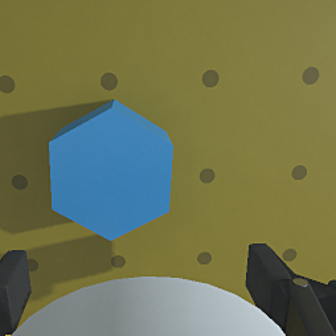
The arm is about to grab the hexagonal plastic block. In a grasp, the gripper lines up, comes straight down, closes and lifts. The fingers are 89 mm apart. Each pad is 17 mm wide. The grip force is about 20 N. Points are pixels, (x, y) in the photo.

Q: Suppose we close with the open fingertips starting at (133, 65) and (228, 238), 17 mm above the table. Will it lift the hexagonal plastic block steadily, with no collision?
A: No.
